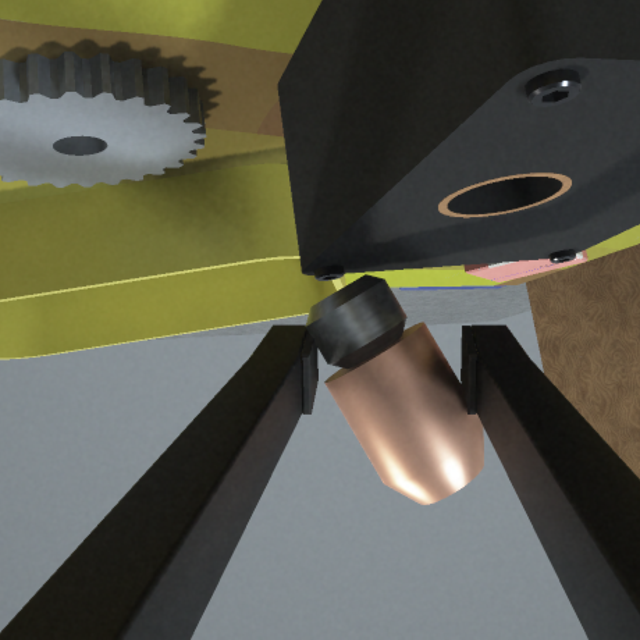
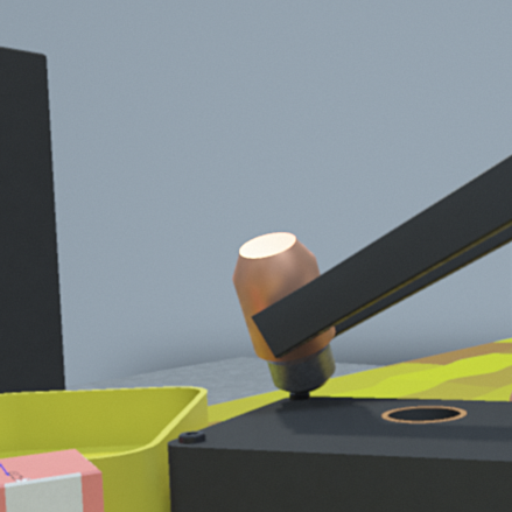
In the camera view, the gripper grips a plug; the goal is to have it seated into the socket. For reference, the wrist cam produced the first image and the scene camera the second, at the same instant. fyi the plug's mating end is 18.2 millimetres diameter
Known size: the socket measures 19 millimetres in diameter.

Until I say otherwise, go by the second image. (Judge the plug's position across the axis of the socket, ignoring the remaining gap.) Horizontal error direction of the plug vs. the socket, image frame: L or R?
L
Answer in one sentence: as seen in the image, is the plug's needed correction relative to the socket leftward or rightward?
Its needed correction is rightward.
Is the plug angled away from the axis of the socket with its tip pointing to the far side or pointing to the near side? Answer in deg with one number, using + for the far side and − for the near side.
22
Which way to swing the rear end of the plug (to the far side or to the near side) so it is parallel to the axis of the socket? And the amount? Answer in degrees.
Far side, 22°
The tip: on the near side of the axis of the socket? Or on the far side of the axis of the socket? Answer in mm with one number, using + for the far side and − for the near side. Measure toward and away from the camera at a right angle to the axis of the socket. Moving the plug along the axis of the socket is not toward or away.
30.5
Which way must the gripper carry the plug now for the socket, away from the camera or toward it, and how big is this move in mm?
Toward the camera, 30.5 mm.
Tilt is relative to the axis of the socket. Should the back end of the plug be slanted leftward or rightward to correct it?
It should be slanted rightward.
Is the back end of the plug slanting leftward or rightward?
It slants leftward.
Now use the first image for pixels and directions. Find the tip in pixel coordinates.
(338, 290)
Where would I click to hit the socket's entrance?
(504, 196)
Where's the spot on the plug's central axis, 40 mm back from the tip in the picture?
(442, 467)
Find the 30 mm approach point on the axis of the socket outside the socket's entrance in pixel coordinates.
(541, 381)
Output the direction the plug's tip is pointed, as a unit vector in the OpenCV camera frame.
[-0.51, -0.86, 0.05]
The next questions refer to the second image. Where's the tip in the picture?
(306, 381)
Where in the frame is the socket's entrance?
(424, 414)
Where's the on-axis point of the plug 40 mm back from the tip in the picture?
(271, 256)
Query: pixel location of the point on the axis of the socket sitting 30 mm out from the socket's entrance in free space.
(421, 298)
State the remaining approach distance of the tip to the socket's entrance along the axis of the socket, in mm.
5.1 mm
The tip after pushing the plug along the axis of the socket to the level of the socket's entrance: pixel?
(307, 399)
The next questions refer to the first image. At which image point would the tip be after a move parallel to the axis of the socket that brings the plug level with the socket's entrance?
(334, 265)
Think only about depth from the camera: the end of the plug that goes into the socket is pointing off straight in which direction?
Toward the camera
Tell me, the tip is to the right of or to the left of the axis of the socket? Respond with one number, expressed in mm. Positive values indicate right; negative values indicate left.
-32.0
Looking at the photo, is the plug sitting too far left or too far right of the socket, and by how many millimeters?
Too far left, 32.0 mm
